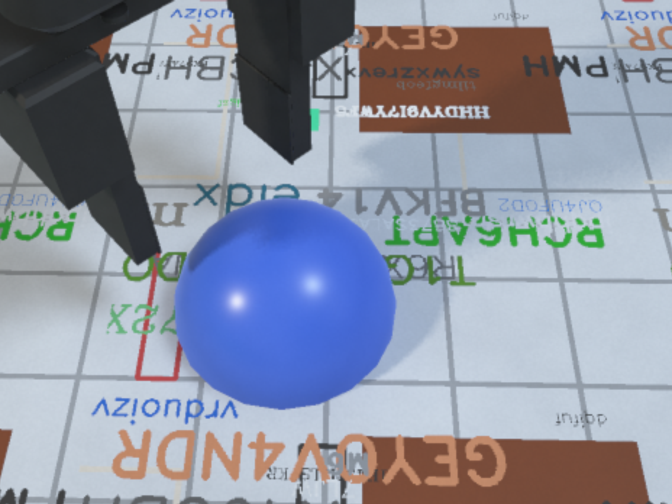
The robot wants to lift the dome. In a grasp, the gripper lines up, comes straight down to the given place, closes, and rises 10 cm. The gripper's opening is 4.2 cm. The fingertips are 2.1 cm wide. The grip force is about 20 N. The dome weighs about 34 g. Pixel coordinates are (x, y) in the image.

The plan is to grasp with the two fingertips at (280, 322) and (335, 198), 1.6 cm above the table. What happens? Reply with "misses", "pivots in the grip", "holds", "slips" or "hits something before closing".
hits something before closing
